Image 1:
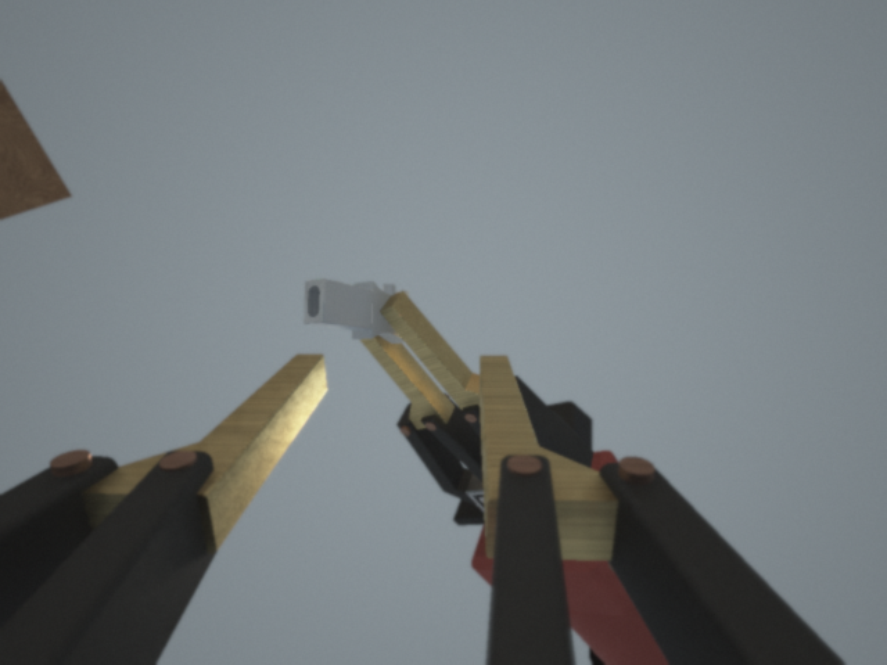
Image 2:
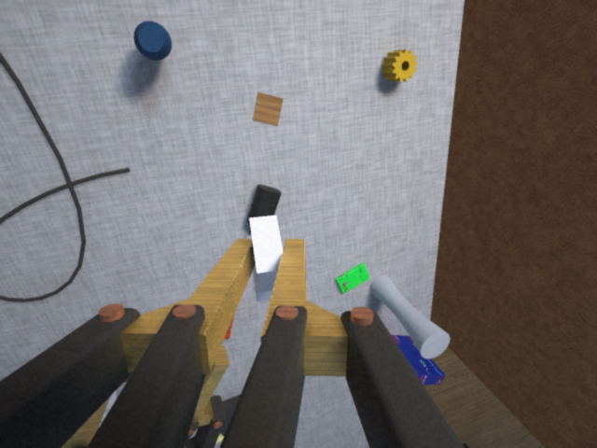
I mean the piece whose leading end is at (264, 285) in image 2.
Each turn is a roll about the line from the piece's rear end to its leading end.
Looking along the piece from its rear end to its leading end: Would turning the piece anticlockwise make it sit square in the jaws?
no
